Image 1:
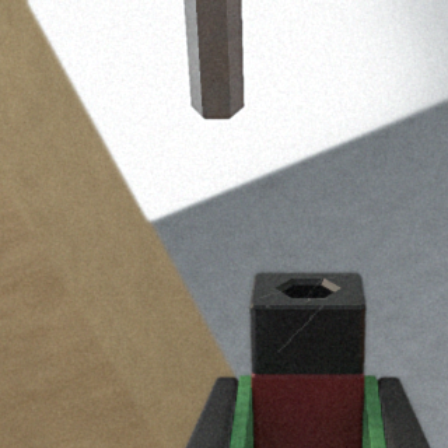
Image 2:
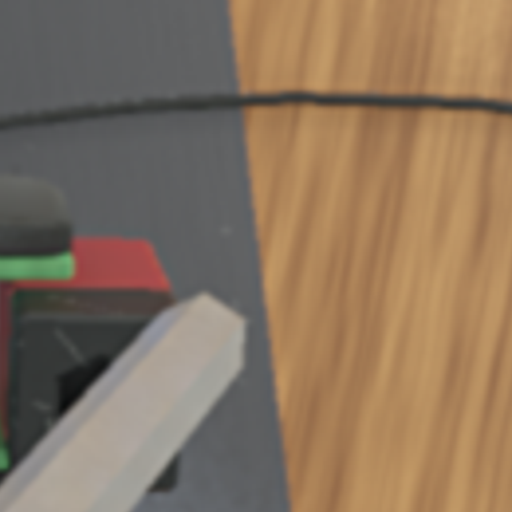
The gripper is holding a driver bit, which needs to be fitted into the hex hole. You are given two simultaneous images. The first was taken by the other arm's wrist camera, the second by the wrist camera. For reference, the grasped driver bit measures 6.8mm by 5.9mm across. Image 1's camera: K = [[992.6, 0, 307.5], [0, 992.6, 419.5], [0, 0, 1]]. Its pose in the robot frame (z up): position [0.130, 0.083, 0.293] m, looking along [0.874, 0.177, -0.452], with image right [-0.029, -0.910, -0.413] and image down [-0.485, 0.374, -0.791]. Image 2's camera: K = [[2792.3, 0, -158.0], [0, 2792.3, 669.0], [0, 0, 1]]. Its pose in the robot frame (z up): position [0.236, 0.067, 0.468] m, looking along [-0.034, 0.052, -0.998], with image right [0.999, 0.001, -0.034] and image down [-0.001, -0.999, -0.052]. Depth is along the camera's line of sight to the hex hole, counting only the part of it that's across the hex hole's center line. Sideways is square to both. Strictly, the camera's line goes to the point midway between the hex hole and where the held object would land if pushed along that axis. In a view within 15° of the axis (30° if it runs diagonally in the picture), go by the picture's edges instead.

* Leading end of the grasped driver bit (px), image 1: [217, 109]
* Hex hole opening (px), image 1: [307, 287]
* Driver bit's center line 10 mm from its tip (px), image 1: [214, 30]
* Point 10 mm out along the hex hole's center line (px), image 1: [307, 211]
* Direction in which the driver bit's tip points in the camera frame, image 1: [-0.02, 0.69, 0.73]
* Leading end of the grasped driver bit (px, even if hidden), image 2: [203, 338]
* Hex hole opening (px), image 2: [98, 405]
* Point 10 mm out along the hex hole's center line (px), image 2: [110, 442]
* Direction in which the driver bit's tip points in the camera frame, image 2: [0.33, -0.36, 0.87]
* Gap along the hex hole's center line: 21 mm
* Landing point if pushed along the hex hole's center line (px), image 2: [169, 268]
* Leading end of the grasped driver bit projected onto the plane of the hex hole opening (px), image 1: [224, 275]
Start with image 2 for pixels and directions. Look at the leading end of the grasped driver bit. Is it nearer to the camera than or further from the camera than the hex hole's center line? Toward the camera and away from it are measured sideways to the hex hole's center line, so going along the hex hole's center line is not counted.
Nearer
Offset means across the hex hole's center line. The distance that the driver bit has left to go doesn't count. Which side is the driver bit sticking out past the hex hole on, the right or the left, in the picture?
right
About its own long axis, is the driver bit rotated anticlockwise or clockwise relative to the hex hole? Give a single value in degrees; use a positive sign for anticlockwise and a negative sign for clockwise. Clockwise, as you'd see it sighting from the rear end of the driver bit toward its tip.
1
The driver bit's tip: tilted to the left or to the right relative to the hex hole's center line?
Right
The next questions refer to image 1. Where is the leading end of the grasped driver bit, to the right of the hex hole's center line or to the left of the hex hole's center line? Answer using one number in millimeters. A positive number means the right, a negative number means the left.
-11
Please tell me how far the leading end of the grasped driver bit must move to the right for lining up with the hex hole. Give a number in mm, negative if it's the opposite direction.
11
